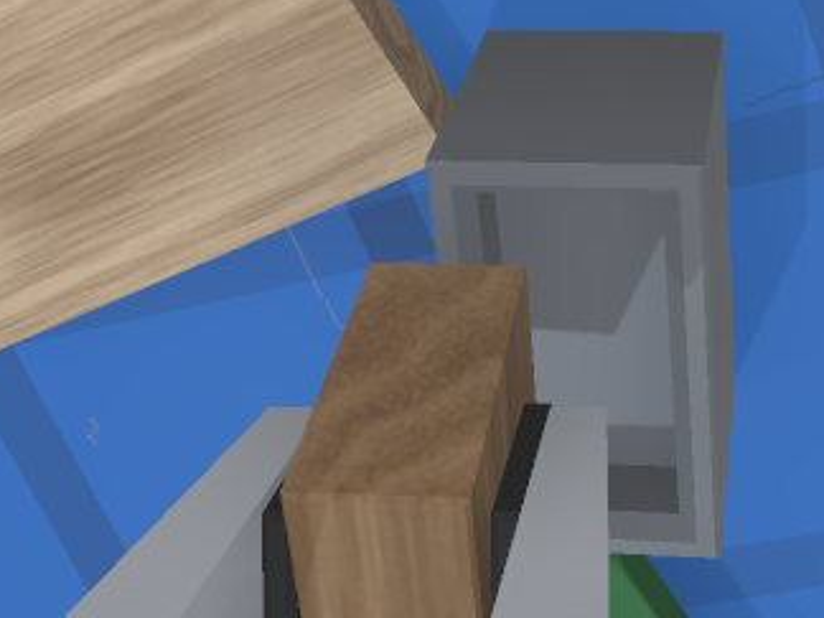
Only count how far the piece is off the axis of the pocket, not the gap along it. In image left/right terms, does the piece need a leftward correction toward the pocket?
No
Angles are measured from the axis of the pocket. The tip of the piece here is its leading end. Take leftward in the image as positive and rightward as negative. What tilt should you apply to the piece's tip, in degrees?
-3°
